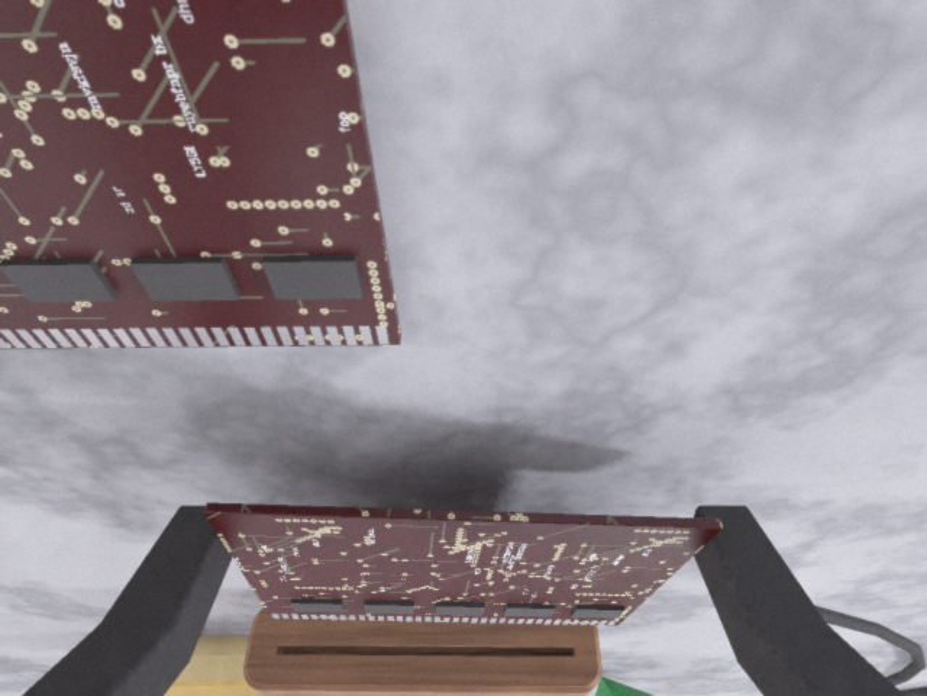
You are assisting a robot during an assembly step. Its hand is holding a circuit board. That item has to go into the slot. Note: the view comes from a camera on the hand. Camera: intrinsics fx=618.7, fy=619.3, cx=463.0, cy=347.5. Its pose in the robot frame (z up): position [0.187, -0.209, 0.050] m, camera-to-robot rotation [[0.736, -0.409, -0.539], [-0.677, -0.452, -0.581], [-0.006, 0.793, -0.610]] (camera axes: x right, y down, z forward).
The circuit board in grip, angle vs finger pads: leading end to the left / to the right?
left
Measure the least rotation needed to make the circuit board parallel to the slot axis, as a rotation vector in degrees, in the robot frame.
[0, 0, 4]
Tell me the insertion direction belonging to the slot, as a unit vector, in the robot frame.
[-0.68, -0.74, 0.00]
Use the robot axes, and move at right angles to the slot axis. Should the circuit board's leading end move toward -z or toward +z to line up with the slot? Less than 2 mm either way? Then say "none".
none
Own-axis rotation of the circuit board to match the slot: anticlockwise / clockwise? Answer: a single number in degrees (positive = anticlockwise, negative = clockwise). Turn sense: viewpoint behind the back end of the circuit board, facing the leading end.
0
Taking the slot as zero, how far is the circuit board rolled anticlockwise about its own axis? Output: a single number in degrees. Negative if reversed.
0
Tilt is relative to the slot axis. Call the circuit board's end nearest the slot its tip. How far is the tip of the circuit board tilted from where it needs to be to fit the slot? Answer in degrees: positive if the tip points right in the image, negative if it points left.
-4°
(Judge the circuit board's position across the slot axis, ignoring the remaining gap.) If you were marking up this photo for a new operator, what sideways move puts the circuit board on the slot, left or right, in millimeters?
Left, 6.2 mm
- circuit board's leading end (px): [447, 618]
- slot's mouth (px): [425, 650]
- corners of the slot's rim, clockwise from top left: [282, 645], [569, 647], [570, 656], [280, 654]
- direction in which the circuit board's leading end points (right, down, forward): [-0.08, 0.61, 0.79]
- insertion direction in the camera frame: [0.00, 0.61, 0.79]
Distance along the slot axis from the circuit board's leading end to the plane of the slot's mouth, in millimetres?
Can't tell exactly when looking along the axis: roughly 21 to 40 mm. A side view would settle it.
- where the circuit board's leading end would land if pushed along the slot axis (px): [449, 648]
